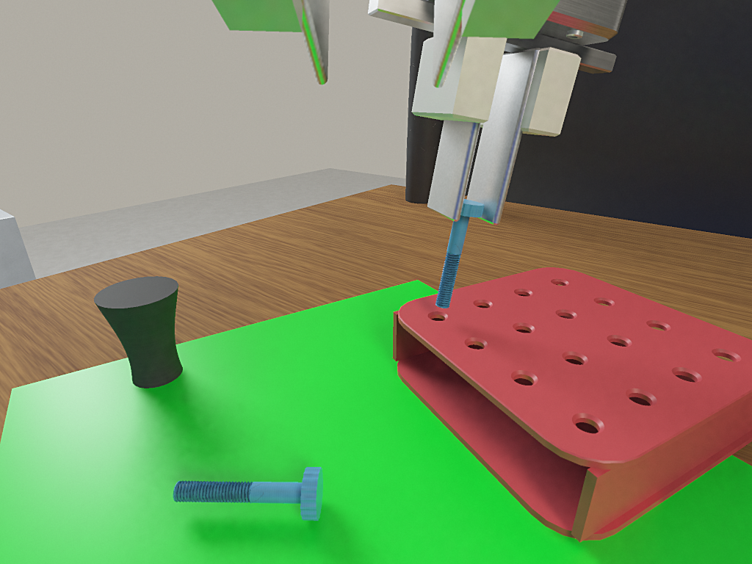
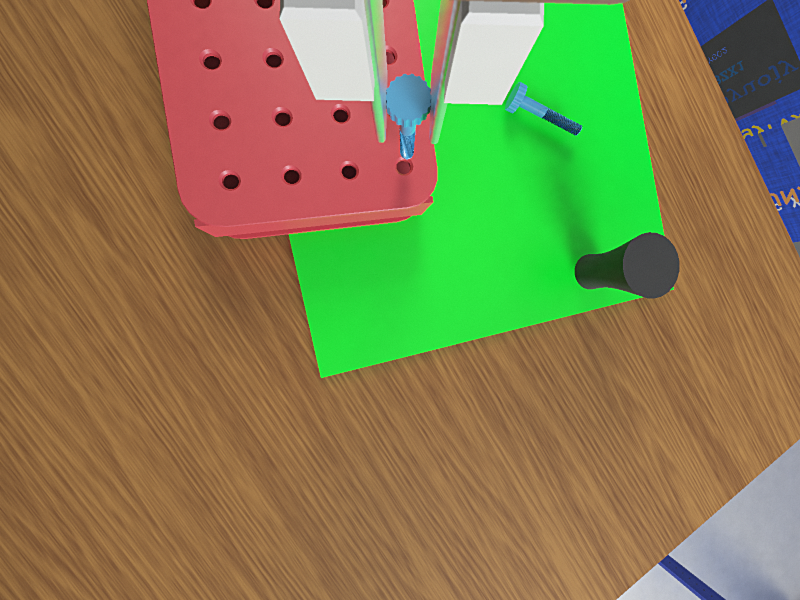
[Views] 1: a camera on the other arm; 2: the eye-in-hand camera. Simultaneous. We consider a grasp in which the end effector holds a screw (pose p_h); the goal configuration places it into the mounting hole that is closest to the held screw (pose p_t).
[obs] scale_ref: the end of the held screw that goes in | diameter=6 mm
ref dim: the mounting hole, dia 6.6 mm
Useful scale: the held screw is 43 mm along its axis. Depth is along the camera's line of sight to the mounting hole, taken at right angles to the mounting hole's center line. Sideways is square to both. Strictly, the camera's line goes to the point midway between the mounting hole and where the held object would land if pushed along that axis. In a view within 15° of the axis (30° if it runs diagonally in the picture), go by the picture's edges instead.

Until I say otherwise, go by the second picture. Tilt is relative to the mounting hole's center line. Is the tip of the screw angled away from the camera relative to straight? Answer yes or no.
yes

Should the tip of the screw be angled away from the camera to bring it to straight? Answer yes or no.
no

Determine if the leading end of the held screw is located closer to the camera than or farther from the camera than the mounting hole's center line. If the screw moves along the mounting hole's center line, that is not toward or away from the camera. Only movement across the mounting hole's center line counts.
farther

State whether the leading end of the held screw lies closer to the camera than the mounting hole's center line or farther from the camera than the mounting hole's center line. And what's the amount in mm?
farther, 3.1 mm
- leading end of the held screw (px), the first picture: (442, 305)
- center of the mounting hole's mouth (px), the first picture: (437, 316)
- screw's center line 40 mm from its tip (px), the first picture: (463, 209)
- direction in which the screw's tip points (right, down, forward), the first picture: [-0.15, 0.93, 0.32]
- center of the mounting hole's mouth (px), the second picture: (403, 166)
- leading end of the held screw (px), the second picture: (406, 152)
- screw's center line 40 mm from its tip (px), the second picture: (408, 102)
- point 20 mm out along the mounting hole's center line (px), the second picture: (413, 147)
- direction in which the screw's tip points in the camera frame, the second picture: [0.00, -0.02, 1.00]
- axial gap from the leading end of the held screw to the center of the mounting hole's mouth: 6.5 mm
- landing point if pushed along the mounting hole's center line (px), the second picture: (404, 158)
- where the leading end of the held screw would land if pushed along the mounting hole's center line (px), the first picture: (441, 319)
